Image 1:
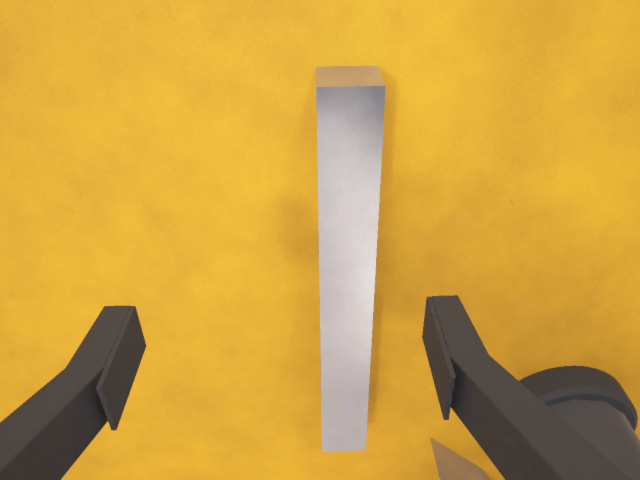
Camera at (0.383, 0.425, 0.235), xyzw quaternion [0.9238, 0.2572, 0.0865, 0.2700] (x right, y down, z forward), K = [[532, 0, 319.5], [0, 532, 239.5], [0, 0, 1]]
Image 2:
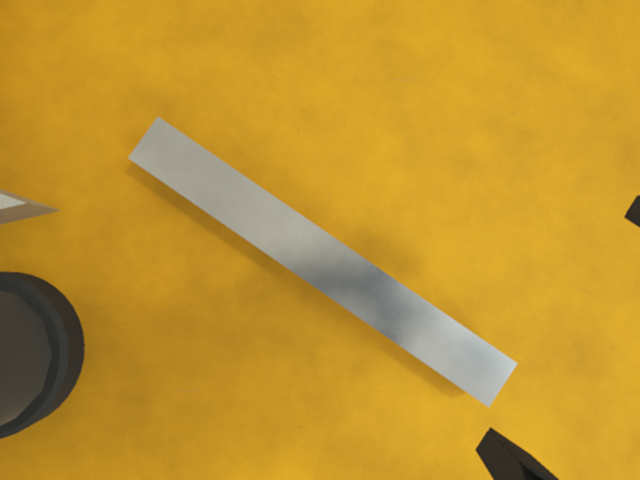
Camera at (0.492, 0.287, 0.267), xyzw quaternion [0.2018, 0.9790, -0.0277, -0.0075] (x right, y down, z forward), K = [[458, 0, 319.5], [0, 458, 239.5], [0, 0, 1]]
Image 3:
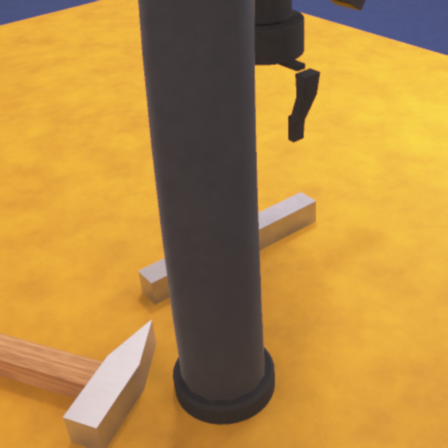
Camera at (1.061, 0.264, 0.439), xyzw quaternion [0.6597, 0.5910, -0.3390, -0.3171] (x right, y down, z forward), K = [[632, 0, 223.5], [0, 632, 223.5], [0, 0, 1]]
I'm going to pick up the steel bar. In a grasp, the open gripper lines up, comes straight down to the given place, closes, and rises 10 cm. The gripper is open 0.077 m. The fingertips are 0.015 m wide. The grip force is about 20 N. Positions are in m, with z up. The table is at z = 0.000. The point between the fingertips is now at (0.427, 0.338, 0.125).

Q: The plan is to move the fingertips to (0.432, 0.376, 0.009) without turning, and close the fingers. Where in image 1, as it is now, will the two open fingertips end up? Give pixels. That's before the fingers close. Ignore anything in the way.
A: (258, 86) and (439, 81)

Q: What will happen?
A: It swings in the fingers, since they grip too far from its center of mass.

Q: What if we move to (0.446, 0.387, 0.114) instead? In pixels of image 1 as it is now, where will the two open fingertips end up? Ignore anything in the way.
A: (295, 199) and (593, 190)

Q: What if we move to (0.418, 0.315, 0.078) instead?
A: (127, 269) and (341, 262)
